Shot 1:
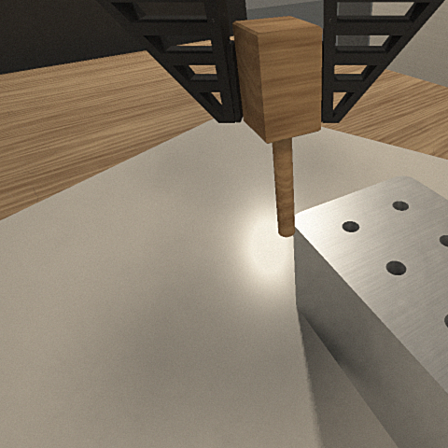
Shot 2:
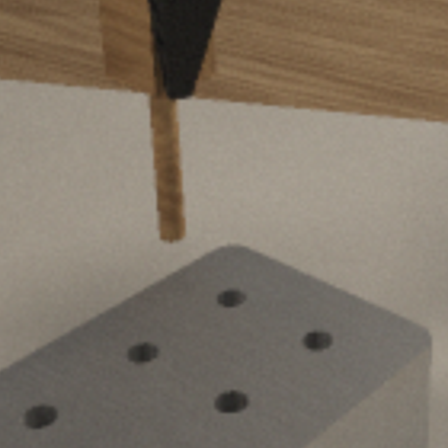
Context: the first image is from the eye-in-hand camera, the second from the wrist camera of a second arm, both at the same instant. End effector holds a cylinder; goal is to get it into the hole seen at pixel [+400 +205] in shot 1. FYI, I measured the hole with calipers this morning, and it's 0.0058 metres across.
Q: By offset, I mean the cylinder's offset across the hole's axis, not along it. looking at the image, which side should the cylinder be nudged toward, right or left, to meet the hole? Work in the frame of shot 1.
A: right
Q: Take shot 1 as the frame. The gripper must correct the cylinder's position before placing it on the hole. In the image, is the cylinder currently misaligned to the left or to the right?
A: To the left
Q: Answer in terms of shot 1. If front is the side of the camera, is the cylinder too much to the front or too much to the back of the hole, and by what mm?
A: Too much to the front, 23.1 mm.
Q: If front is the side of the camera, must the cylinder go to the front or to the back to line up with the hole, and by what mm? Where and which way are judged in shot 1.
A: To the back, 23.1 mm.
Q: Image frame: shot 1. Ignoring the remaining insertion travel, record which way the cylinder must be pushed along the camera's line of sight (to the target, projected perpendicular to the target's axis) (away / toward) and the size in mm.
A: Away, 23.1 mm
